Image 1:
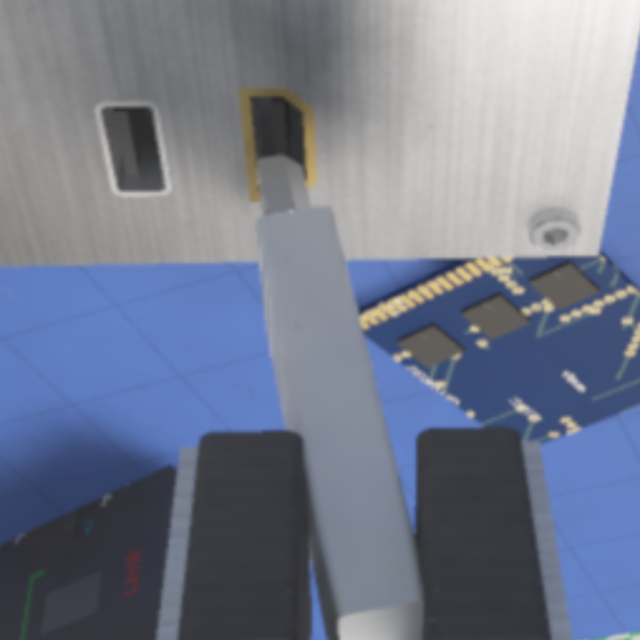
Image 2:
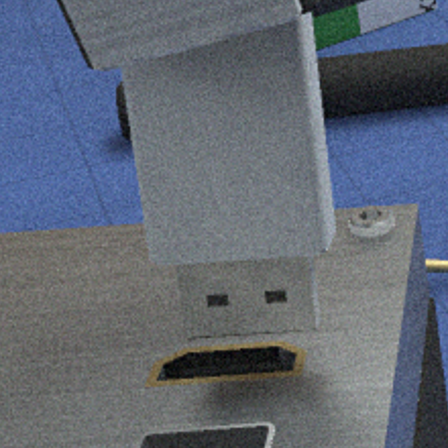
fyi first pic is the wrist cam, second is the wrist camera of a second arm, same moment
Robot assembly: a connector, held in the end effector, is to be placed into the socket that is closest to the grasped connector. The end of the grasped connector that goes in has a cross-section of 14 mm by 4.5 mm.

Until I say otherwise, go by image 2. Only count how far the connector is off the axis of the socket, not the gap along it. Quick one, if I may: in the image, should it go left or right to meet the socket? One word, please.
left
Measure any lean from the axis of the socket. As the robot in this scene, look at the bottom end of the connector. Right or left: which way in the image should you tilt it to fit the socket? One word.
right
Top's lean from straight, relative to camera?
10.1° away from the camera.
